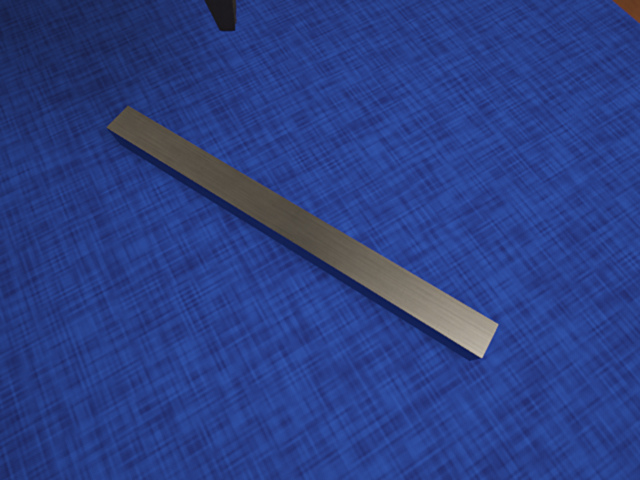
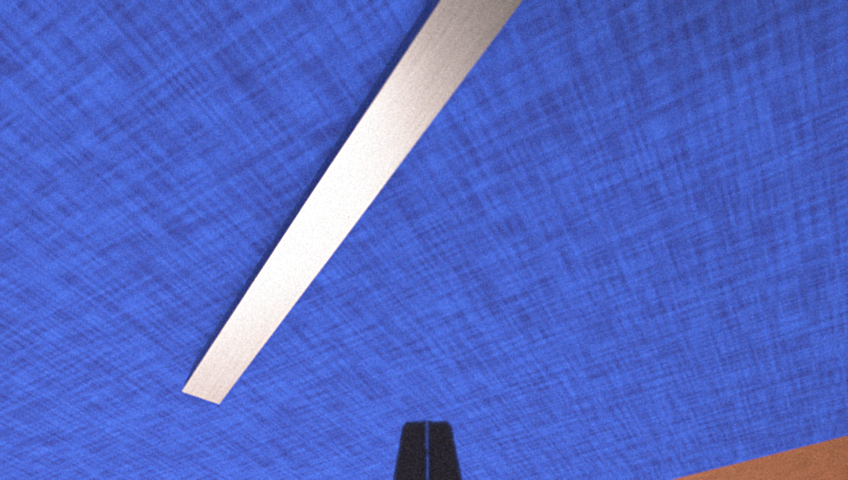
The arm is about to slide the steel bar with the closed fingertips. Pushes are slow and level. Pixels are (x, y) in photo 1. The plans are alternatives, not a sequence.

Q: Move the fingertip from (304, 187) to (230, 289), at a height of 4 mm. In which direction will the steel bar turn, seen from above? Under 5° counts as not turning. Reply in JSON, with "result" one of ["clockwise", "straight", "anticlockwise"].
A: {"result": "anticlockwise"}

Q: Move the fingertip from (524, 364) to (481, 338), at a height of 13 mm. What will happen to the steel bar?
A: It slides along with almost no turn.

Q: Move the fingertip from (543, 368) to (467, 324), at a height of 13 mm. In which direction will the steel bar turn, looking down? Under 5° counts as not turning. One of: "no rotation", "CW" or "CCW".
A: no rotation

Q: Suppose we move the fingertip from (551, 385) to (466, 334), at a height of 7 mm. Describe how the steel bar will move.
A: It slides along with almost no turn.

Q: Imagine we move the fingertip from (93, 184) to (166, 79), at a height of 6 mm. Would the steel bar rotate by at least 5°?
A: Yes.

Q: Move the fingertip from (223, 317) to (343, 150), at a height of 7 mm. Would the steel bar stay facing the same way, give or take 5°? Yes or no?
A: No

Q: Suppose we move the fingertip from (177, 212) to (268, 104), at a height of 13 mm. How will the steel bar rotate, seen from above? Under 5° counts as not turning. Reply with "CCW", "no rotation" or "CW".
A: CW

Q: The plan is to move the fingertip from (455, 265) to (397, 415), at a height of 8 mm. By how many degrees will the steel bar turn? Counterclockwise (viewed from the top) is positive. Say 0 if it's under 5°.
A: -24

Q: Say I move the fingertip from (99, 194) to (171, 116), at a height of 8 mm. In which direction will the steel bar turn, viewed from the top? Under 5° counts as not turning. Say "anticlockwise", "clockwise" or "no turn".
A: clockwise

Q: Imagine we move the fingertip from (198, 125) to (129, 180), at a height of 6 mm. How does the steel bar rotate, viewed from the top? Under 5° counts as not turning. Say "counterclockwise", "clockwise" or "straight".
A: counterclockwise

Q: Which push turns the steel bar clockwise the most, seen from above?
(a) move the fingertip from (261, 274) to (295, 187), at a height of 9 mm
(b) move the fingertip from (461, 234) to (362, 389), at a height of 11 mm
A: (b)

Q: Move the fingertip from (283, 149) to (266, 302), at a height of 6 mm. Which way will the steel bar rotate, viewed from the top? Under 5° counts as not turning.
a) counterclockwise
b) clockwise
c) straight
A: a

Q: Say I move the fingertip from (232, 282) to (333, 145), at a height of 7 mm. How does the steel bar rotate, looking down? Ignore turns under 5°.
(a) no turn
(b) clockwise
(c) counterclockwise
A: b
